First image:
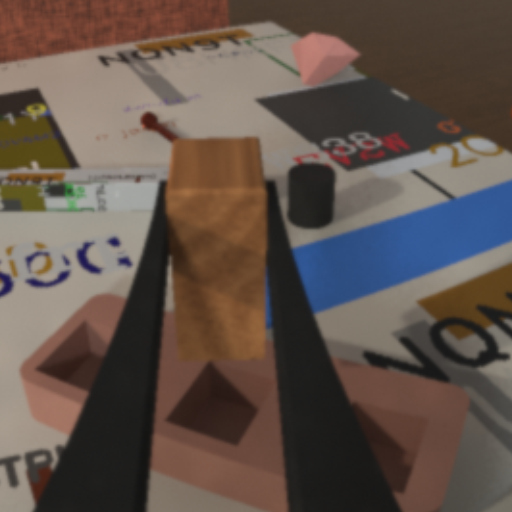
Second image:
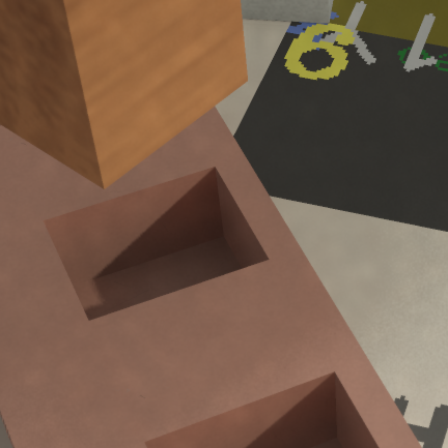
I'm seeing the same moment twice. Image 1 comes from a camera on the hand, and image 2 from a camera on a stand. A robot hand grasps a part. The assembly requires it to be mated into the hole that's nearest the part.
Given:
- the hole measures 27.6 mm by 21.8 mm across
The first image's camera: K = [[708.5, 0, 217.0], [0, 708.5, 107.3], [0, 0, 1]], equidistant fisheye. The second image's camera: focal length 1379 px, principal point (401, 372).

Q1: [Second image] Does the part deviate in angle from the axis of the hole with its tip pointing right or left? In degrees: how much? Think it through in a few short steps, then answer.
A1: Tip at (122, 104)
10 mm back along its center line: (111, 44)
If it were straight, that would be at (111, 44)
The difference has a component of 0.0 px left
At about 7.95 px/mm, that's 0.0 / 7.95 = 0.0 mm
Its upper end leans asin(0.0 / 10) = 0° that way
=> 0°
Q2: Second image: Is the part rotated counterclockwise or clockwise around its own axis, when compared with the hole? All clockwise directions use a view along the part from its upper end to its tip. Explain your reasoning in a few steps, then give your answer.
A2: Across its tip, its midline runs from (53, 154) to (187, 58)
Matched to the hole, that would run from (31, 131) to (209, 78)
So it's rolled about 26° counterclockwise
=> Counterclockwise
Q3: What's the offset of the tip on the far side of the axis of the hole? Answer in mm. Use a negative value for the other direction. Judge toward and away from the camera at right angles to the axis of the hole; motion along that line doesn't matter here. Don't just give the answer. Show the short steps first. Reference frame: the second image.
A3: The second image: tip at (122, 104), hole at (155, 239)
The first image: tip at (221, 328), hole at (222, 400)
Let g be the gap along the axis, d the offset away from the second image's camera, and s the offset to the right in the second image
s ≈ -1.0 mm
In the second image it looks 18.4 mm out along the axis: 0.7 g + 0.72 d = 18.4
In the first image it looks 19.1 mm out along the axis: 0.69 g - 0.46 d - 0.56 s = 19.1
Solving: g = 26.6 mm, d = -0.3 mm
=> -0.3
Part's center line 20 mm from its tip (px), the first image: (219, 265)
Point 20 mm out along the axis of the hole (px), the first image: (220, 349)
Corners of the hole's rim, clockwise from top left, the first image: (209, 360), (277, 380), (237, 446), (164, 420)
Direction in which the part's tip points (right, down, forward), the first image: [0.03, 0.92, 0.38]
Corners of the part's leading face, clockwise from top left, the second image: (2, 123), (137, 30), (238, 86), (105, 187)
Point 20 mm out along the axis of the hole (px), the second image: (136, 139)
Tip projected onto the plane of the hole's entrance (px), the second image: (148, 242)
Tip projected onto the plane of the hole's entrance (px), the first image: (223, 398)
